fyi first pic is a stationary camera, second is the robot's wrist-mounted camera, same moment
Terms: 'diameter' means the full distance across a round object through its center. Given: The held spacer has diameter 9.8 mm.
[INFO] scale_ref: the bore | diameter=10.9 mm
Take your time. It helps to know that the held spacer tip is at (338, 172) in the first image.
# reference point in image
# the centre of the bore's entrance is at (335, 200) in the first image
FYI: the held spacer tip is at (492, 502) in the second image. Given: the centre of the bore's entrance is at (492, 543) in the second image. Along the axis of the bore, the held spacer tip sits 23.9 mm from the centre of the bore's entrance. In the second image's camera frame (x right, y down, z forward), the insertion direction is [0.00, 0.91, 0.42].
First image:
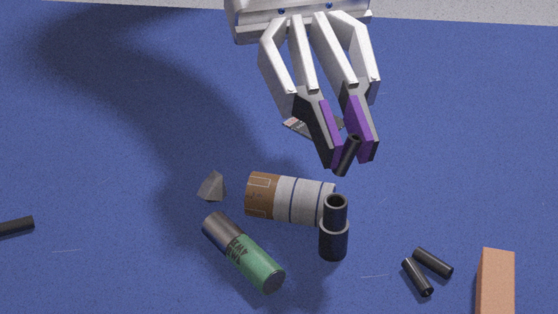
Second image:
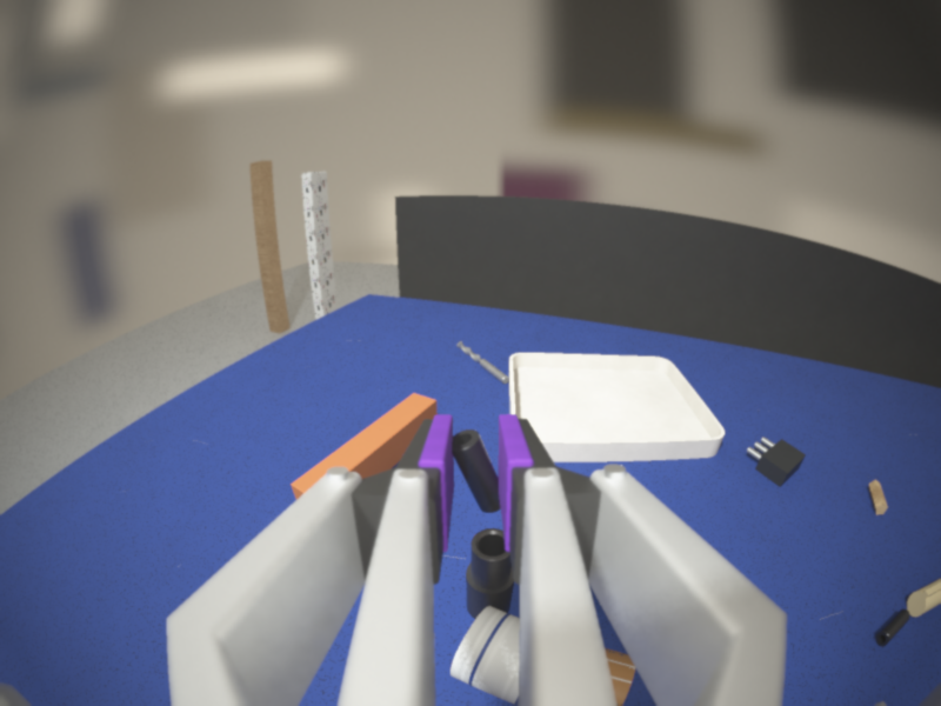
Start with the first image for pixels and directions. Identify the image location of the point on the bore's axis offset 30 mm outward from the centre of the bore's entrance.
(338, 165)

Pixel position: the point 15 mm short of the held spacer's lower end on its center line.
(347, 154)

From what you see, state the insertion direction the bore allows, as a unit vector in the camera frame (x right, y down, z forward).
[0.00, 0.76, 0.65]

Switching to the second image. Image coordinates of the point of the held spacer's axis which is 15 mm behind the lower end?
(478, 470)

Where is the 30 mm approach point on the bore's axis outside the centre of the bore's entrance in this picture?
(496, 487)

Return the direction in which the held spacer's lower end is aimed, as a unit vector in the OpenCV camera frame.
[0.34, 0.86, 0.38]

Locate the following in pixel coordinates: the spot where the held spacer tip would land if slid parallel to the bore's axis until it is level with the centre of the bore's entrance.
(490, 545)

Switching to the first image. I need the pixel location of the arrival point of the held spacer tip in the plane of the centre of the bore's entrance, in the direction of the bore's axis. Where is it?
(336, 199)

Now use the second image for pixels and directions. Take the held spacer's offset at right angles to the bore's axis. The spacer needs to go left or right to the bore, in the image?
Right

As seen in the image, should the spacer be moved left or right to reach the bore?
Right

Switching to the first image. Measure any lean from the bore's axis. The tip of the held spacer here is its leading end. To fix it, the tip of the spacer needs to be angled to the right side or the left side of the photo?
It needs to be angled to the right side.

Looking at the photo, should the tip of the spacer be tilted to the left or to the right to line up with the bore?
To the right.
